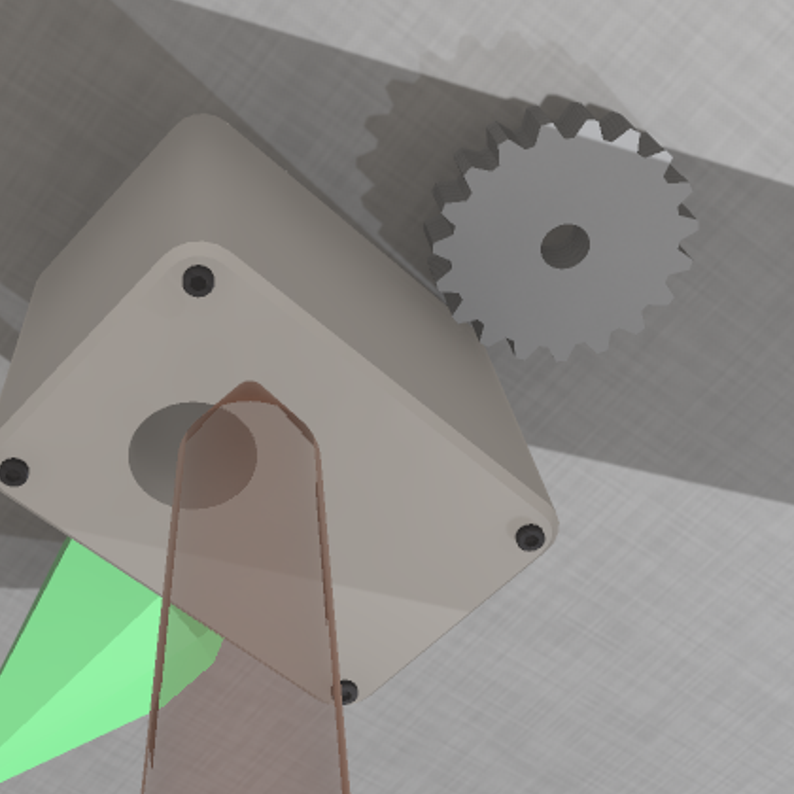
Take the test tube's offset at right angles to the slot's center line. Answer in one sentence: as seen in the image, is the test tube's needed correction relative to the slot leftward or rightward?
Its needed correction is leftward.
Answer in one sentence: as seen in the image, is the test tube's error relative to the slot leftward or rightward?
Its error is rightward.
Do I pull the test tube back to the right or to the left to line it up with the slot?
left
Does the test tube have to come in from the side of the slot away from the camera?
No
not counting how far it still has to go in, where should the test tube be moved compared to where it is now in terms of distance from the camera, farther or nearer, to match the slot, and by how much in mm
farther, 15.2 mm
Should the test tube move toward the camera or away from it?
away
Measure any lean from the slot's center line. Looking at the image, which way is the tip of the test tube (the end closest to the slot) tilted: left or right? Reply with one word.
right
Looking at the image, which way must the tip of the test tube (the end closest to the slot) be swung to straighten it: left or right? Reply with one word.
left
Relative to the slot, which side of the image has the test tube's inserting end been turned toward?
Right
